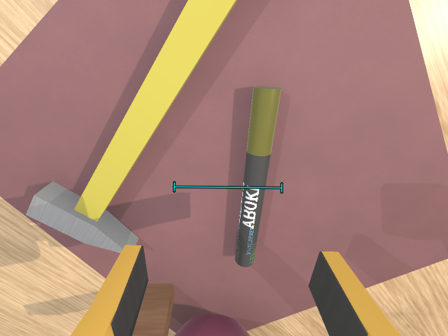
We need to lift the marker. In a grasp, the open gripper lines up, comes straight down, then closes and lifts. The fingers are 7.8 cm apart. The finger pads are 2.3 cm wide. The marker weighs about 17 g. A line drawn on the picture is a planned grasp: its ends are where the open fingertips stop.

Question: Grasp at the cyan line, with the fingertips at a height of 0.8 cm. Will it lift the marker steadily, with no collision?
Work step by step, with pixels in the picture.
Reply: Open fingertips: (174, 186) and (281, 187)
Way in: clear.
The fingers overlap it by 0.8 cm from their tips.
Width at the pads: 1.5 cm
Once gripped, the pads press on it about 5° from head-on.
Weight: about 17 g
Center of mass: (253, 189), 0.2 cm horizontally from the middle of where it's gripped
The pads can hold that.
Answer: Yes.
